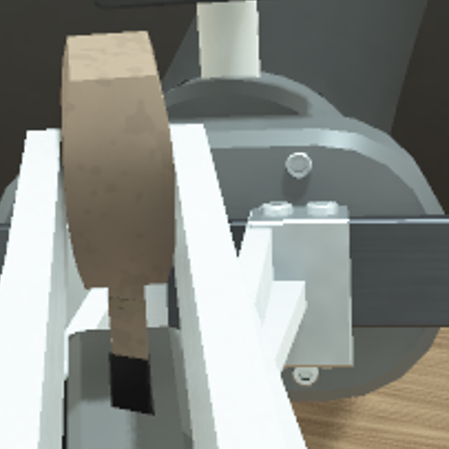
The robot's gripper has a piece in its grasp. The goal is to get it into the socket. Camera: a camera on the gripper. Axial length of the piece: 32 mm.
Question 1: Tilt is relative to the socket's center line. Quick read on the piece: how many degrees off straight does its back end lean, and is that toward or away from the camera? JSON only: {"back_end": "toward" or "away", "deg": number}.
{"back_end": "toward", "deg": 2}

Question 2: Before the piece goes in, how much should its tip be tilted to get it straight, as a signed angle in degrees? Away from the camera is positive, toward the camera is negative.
-2°

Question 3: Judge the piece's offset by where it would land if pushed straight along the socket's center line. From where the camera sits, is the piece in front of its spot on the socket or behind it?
behind
